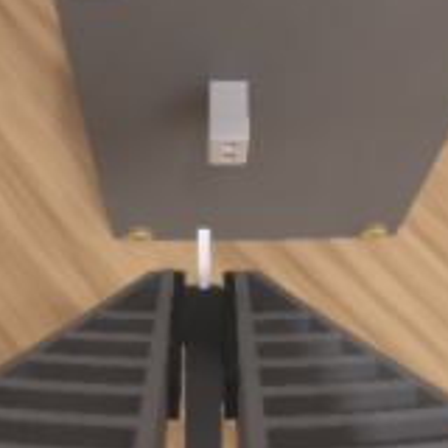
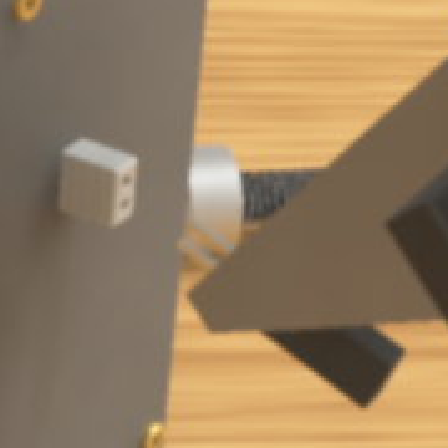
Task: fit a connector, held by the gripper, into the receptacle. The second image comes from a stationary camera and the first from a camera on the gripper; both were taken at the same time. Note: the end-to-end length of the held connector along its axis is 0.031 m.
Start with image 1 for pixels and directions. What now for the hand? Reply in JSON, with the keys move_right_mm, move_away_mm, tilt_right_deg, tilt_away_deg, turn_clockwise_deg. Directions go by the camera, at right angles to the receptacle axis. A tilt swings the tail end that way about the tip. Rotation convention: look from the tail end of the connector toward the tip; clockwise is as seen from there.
{"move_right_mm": 3.1, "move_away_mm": -0.5, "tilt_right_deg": -1, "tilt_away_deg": -20, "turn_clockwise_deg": 0}
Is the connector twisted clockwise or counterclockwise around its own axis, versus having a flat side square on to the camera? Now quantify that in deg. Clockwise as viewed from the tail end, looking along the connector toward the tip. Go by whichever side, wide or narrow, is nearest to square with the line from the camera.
Unclear from this view: probably between 6° clockwise and 30° counterclockwise. I'd look again from closer, or from another side.
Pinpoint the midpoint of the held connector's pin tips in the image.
[203, 229]
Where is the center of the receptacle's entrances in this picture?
[228, 152]
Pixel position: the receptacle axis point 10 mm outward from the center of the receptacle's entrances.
[228, 223]
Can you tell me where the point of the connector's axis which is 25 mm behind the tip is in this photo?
[203, 419]
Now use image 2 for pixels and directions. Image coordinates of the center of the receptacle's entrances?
[125, 193]
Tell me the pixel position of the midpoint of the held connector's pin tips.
[185, 232]
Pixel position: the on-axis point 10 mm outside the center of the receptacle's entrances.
[193, 217]
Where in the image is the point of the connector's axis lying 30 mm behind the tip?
[377, 374]
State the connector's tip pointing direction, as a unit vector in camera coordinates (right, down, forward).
[-0.78, -0.57, 0.26]
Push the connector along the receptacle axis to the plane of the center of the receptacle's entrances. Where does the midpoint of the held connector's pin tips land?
[113, 206]
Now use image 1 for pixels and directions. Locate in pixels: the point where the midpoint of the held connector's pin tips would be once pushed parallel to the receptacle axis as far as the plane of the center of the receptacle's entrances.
[204, 153]
